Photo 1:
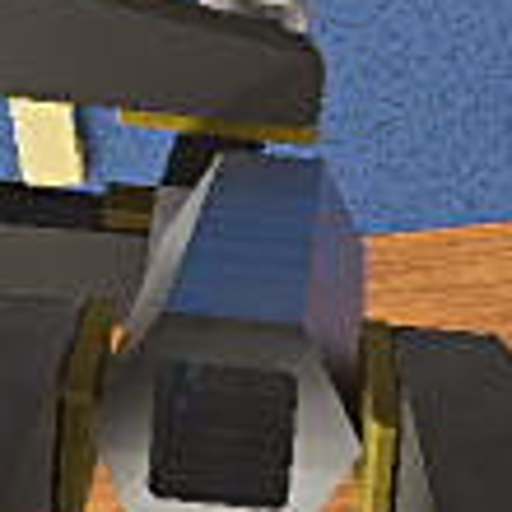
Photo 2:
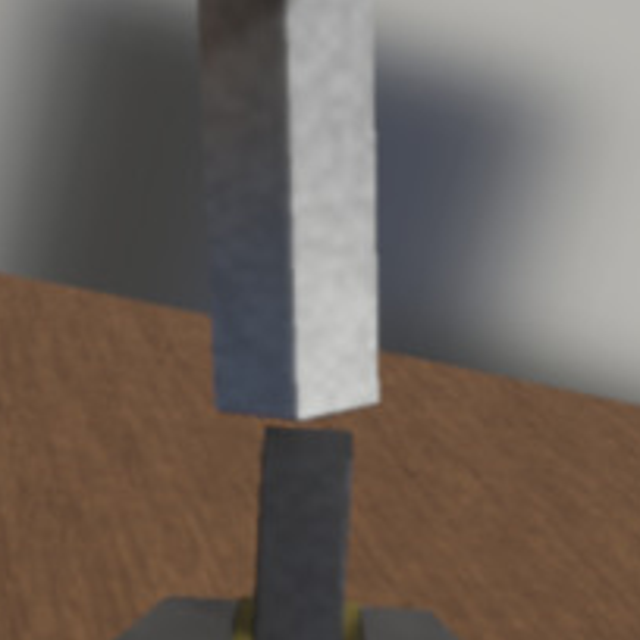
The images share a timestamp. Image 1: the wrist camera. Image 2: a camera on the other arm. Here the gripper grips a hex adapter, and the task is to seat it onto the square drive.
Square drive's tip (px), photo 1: x=198, y=236
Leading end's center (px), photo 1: x=266, y=239
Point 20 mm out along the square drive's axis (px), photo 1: x=171, y=339
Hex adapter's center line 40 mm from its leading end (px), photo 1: x=224, y=426
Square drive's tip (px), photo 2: x=308, y=441
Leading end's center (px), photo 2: x=294, y=395
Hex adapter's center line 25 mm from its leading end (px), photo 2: x=284, y=46
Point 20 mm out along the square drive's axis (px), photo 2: x=323, y=157
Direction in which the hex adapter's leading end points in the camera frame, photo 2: [0.02, 0.96, 0.26]
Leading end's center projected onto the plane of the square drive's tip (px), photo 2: x=293, y=421
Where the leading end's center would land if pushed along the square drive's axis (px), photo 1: x=267, y=230

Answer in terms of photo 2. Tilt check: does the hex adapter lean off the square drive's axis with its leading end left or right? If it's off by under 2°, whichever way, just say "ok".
Right

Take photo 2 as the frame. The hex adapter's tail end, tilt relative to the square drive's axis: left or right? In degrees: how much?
Left, 4°

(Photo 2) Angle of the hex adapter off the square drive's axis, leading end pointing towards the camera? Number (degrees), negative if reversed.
-1

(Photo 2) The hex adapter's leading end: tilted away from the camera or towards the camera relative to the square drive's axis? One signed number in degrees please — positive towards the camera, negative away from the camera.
-1

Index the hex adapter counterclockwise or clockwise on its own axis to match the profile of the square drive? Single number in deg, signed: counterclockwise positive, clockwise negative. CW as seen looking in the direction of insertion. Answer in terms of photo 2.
-4

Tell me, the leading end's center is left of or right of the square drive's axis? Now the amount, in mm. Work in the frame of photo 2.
Left, 1 mm

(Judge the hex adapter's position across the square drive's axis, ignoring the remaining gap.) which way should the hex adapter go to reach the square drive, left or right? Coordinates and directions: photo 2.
right

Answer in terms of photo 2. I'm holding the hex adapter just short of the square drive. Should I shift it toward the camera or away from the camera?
I should shift it toward the camera.

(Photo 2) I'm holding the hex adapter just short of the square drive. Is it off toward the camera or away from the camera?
It's off away from the camera.

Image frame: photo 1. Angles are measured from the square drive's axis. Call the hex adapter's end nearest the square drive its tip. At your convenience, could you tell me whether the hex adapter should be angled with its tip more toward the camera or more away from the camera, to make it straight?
Toward

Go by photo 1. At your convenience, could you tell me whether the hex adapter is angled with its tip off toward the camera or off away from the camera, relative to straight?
Away

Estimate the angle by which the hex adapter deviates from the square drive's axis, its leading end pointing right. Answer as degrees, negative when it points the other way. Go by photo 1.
1
